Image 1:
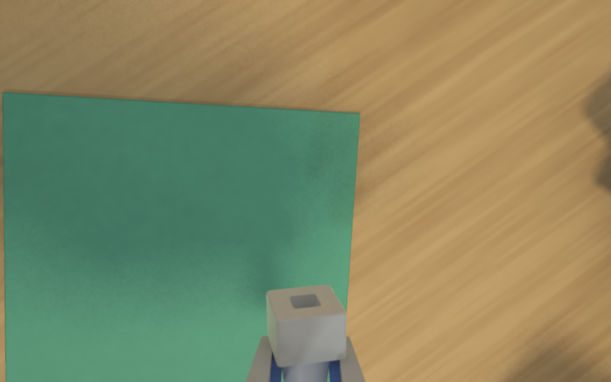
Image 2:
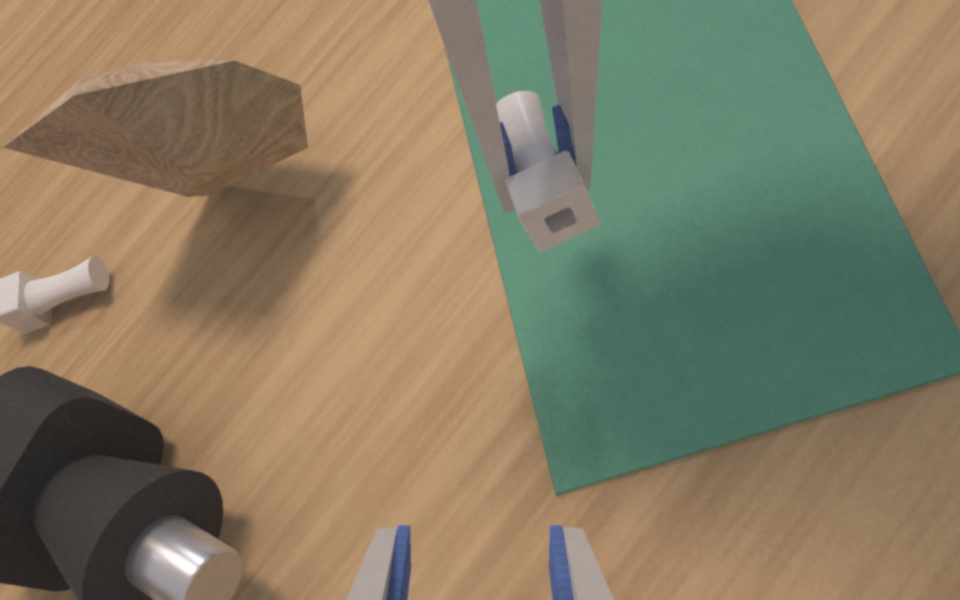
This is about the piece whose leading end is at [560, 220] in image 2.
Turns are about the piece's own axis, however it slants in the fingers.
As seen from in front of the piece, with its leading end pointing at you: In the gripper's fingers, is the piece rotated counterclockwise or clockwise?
counterclockwise

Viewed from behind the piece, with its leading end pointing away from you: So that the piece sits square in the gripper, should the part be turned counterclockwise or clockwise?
counterclockwise

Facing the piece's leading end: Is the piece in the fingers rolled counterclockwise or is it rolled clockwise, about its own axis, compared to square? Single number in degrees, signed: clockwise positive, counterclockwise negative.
-12
